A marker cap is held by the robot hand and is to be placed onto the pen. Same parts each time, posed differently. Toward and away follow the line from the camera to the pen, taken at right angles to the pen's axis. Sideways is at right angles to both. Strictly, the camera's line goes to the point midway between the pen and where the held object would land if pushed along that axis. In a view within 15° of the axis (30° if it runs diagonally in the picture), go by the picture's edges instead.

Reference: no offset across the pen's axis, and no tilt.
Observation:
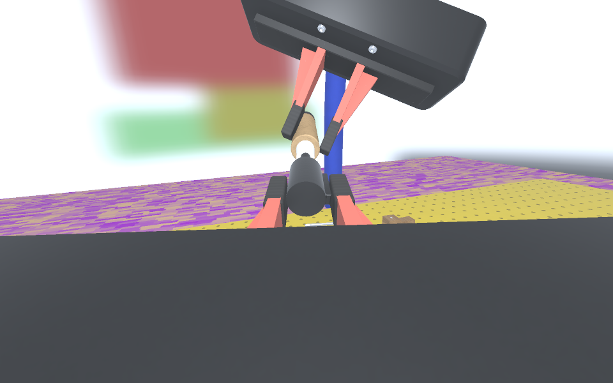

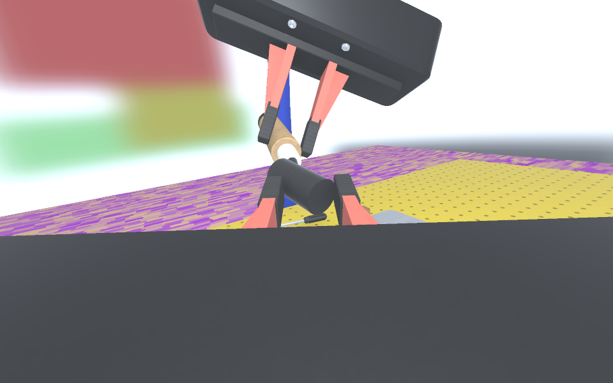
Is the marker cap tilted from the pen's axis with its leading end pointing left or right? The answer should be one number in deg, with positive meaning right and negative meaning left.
-23

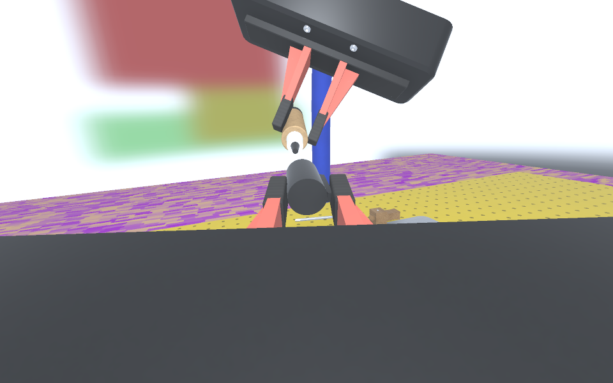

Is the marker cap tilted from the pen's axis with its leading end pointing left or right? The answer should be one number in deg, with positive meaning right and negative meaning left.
-2

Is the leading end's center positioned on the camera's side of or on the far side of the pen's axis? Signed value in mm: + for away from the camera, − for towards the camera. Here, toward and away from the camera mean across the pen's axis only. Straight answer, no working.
3.4

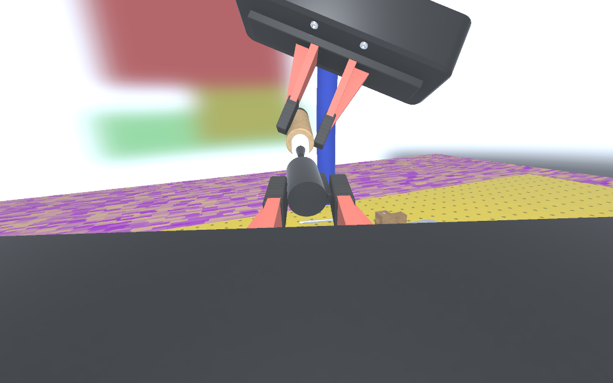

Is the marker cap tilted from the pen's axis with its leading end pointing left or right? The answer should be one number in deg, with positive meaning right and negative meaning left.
-3

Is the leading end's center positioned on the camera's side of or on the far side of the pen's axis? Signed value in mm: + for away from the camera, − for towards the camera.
2.4

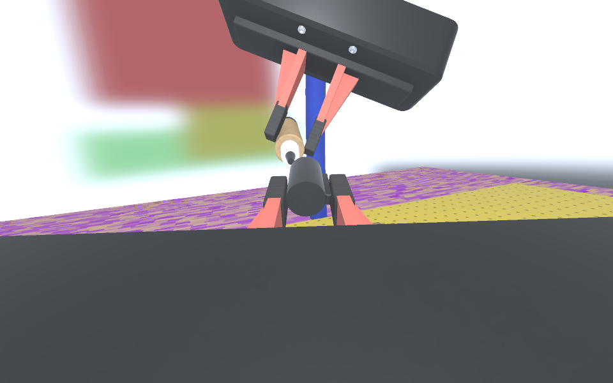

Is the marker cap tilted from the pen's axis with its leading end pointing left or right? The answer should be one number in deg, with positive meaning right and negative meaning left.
5

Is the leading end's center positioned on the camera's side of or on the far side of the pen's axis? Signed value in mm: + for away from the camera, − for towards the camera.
4.2
